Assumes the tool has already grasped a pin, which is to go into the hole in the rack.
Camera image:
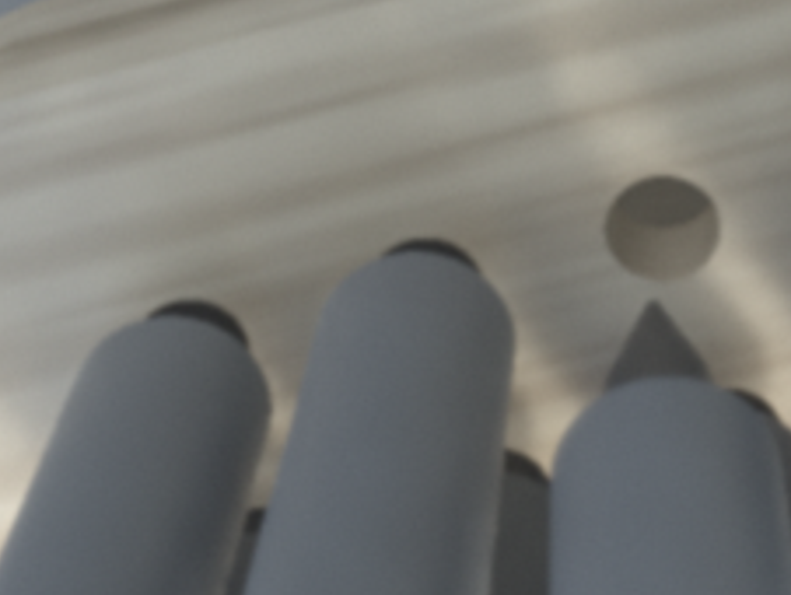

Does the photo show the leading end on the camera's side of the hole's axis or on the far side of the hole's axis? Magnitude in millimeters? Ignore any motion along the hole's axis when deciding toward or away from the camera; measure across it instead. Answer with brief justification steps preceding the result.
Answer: Leading end at (653, 306), hole at (662, 228)
Gap along the axis ≈ 10.9 mm
Pushed straight in, it lands at (654, 221)
Its miss has a component of 6.8 px towards the camera
Scale that way ≈ 14.91 px/mm
Offset = 6.8 / 14.91 = 0.5 mm
Final answer: 0.5 mm to the camera's side
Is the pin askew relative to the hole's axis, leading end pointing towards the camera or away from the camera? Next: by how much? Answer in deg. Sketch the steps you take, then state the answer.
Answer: Leading end at (653, 306)
20 mm back along its center line: (668, 509)
If it were straight, that would be at (649, 496)
The difference has a component of 12.5 px away from the camera
At about 17.63 px/mm, that's 12.5 / 17.63 = 0.7 mm
Its back end leans asin(0.7 / 20) = 2° that way, so its leading end points towards the camera
Final answer: 2° towards
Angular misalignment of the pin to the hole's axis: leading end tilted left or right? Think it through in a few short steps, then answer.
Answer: Leading end at (653, 306)
20 mm back along its center line: (668, 509)
If it were straight, that would be at (649, 496)
The difference has a component of 18.7 px right
At about 20.03 px/mm, that's 18.7 / 20.03 = 0.9 mm
Its back end leans asin(0.9 / 20) = 3° that way, so its leading end points left
Final answer: left
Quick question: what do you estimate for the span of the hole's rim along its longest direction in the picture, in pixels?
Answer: 117
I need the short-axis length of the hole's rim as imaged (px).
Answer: 106
